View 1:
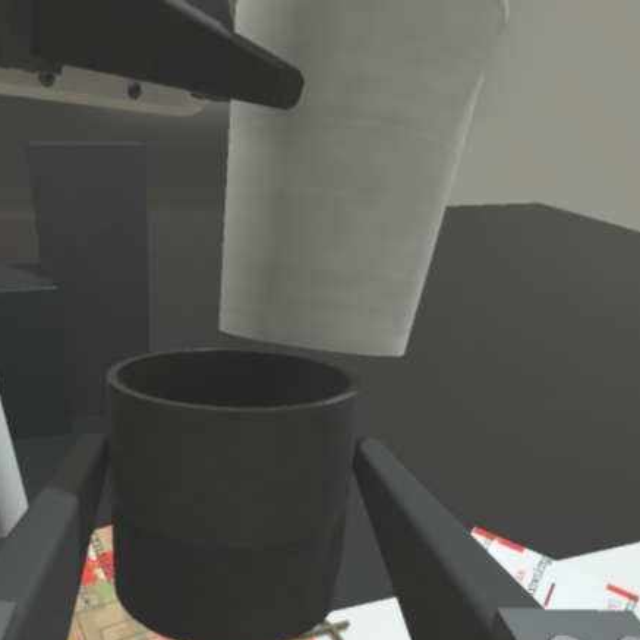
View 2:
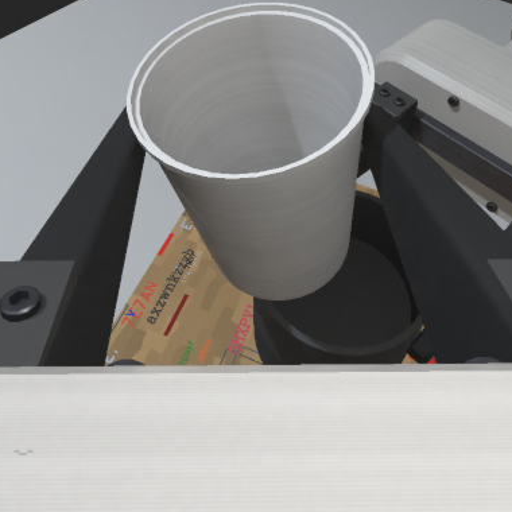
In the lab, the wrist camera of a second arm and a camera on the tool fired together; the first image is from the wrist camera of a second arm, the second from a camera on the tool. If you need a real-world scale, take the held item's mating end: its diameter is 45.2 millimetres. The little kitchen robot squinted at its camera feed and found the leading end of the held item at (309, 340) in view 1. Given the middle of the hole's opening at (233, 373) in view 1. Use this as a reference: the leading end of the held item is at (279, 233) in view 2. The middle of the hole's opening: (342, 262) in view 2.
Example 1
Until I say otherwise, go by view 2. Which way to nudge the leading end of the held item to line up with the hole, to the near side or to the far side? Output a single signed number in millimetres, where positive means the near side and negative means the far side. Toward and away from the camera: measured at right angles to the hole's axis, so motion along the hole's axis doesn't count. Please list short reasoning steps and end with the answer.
View 2: leading end at (279, 233), hole at (342, 262)
View 1: leading end at (309, 340), hole at (233, 373)
Let g be the gap along the axis, d the offset away from view 2's camera, and s the offset to the right in view 2
s ≈ -21.5 mm
In view 2 it looks 3.0 mm out along the axis: 0.48 g + 0.87 d + 0.1 s = 3.0
In view 1 it looks 8.9 mm out along the axis: 0.97 g - 0.19 d - 0.14 s = 8.9
Solving: g = 6.5 mm, d = 2.3 mm
=> 2.3

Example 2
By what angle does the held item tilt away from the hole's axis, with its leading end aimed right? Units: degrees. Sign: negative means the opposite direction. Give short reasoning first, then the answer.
Leading end at (279, 233)
50 mm back along its center line: (258, 135)
If it were straight, that would be at (284, 135)
The difference has a component of 25.0 px left
At about 3.8 px/mm, that's 25.0 / 3.8 = 6.6 mm
Its tail end leans asin(6.6 / 50) = 8° that way, so its leading end points right
=> 8

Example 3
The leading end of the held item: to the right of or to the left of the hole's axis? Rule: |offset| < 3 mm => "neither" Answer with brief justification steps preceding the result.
Leading end at (279, 233), hole at (342, 262)
Gap along the axis ≈ 6.5 mm
Pushed straight in, it lands at (278, 243)
Its miss has a component of 65.8 px left
Scale that way ≈ 3.06 px/mm
Offset = 65.8 / 3.06 = 21.5 mm
=> Left
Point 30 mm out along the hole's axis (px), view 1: (238, 239)
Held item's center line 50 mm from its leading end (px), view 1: (345, 119)
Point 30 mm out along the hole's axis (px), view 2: (354, 212)
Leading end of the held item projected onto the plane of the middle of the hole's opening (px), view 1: (307, 365)
